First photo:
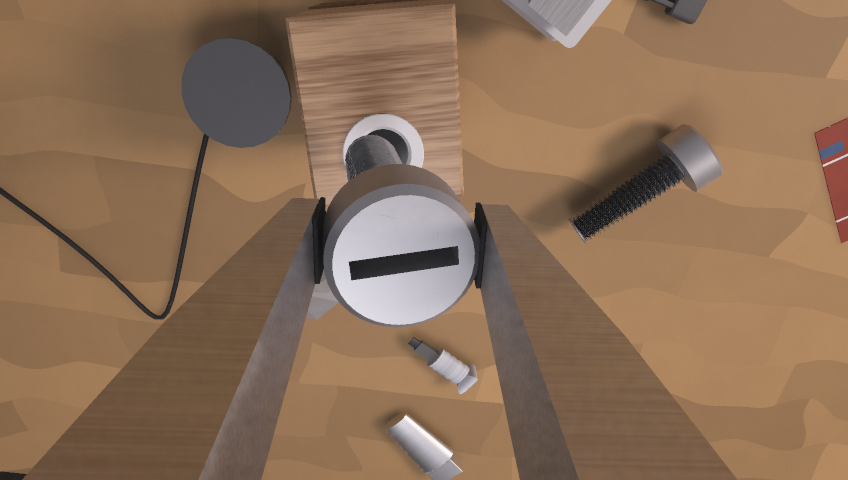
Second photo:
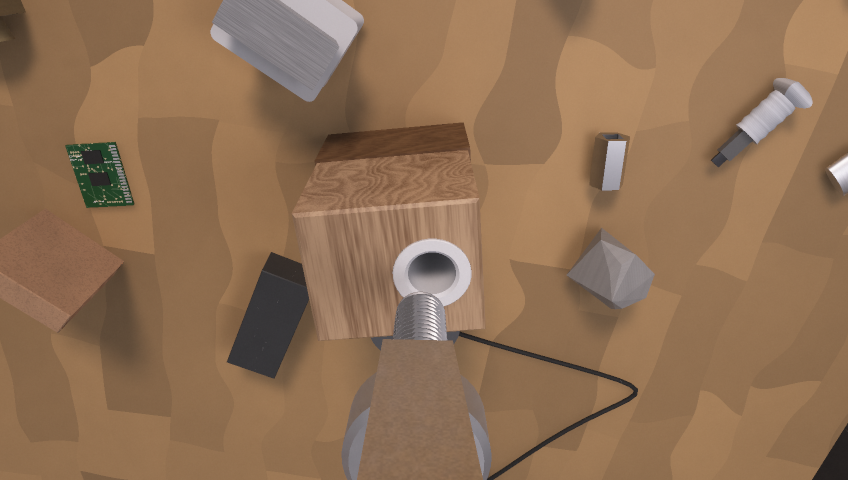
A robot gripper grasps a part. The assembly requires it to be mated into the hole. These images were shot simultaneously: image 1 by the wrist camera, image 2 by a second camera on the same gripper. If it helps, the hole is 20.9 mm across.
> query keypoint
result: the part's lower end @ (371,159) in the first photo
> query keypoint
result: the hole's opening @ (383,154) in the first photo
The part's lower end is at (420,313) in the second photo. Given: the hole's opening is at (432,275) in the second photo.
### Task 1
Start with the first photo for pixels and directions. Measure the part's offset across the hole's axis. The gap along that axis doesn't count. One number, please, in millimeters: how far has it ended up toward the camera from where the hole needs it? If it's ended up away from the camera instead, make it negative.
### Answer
+4.2 mm
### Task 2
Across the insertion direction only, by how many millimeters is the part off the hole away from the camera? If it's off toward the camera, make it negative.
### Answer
-4.2 mm
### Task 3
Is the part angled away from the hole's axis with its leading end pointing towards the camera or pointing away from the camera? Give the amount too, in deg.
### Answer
2° away
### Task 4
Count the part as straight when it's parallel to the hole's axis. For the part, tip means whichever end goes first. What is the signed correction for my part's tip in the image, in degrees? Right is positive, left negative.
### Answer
8°
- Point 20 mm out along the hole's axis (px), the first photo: (381,169)
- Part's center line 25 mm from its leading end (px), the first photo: (377,180)
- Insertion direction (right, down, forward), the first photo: [-0.01, -0.41, 0.91]
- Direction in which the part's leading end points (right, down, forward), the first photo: [-0.16, -0.40, 0.90]
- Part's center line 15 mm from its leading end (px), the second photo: (420,330)
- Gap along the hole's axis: 23.9 mm
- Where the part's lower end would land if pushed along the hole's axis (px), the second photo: (420,282)
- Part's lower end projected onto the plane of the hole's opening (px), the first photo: (374,143)
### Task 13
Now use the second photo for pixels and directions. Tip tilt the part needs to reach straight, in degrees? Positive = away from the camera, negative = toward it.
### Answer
-9°
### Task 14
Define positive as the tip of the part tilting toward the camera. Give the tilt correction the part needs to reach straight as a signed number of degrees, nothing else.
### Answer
9
